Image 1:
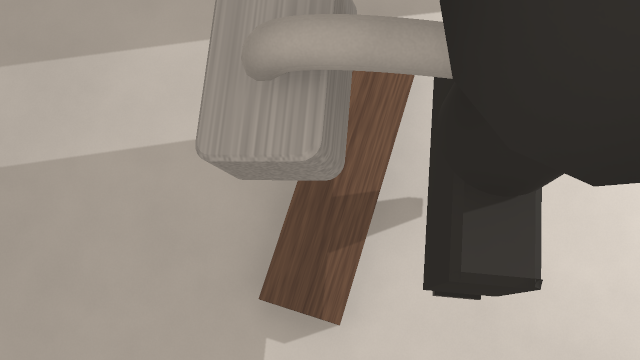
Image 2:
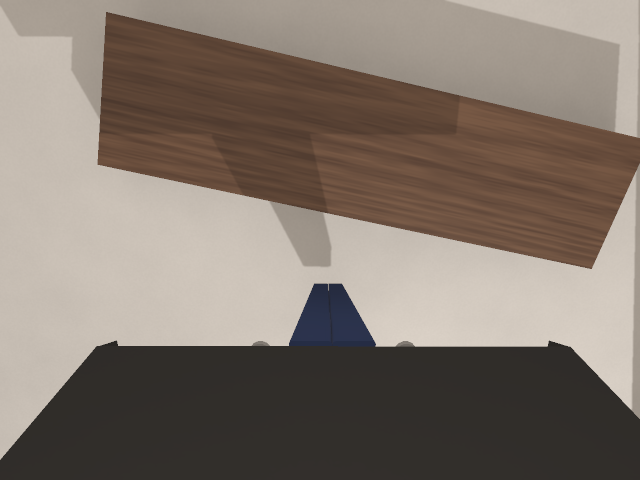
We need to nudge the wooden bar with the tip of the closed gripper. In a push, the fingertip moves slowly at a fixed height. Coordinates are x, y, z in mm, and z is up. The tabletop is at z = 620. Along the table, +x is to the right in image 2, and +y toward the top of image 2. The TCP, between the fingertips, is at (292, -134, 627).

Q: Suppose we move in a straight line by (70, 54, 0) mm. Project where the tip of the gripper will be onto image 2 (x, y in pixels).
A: (545, 141)

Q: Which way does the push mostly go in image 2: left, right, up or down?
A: right

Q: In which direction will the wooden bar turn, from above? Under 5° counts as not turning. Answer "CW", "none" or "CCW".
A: CCW
